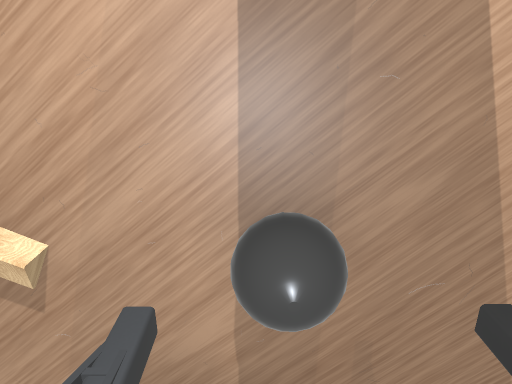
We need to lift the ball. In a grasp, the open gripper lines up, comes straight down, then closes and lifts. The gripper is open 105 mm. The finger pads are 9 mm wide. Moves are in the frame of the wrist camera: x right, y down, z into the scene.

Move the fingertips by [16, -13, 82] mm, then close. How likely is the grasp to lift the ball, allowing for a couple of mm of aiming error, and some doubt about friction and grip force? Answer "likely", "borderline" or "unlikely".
borderline

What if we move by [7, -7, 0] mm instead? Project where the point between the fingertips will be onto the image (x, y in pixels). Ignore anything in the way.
[337, 297]

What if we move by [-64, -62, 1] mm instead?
[121, 130]

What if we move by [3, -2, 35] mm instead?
[308, 284]

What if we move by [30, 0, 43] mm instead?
[367, 284]

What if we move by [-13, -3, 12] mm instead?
[274, 299]

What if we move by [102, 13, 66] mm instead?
[493, 298]

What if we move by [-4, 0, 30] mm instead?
[293, 293]
